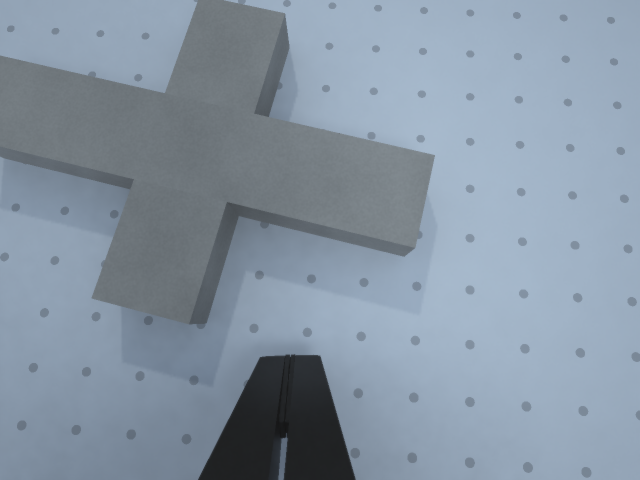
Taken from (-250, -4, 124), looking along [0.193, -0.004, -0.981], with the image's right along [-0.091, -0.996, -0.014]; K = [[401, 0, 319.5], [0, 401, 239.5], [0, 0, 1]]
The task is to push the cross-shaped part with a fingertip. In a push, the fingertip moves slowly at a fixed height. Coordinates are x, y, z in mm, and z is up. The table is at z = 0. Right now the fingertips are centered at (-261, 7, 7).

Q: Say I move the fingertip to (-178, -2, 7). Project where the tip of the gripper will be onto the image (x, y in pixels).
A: (298, 92)

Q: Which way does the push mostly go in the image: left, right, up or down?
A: up

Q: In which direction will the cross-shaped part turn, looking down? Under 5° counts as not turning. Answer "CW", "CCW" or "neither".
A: CCW
